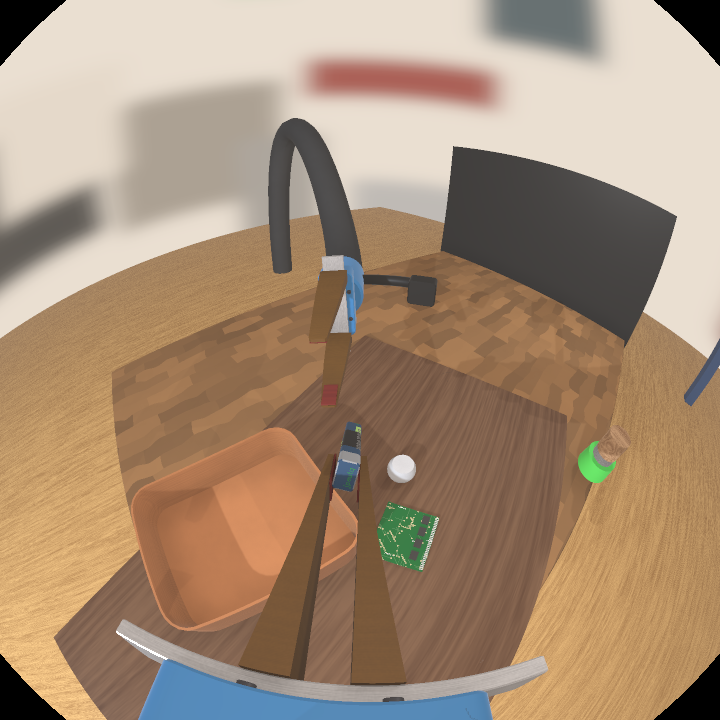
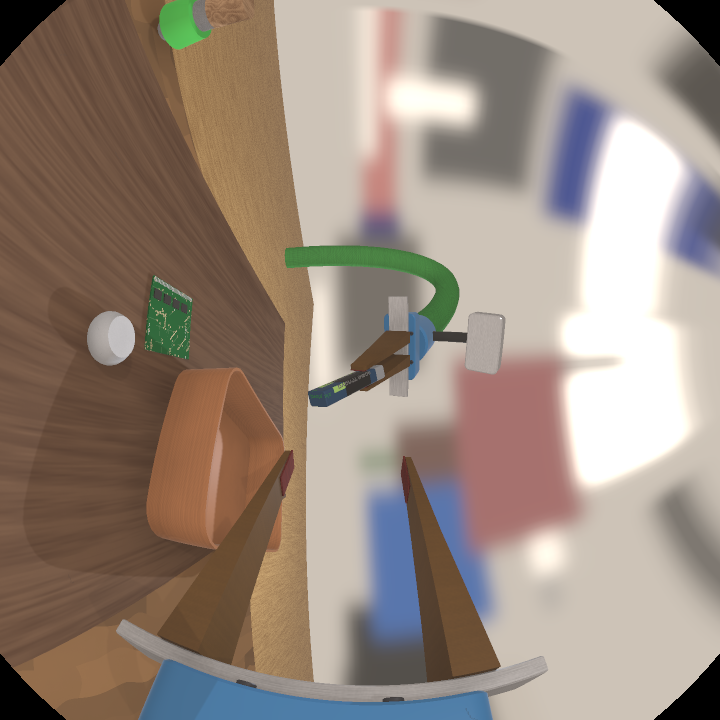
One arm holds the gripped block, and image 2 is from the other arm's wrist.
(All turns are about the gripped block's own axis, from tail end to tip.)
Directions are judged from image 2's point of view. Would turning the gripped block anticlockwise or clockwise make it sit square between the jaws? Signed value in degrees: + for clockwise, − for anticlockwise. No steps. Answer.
12
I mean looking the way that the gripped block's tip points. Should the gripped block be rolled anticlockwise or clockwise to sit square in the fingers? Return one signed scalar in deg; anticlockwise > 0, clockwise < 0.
12
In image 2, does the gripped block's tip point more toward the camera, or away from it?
Toward
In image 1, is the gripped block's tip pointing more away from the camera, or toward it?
Away
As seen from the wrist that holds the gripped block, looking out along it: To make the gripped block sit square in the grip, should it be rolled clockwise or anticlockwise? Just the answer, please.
Anticlockwise
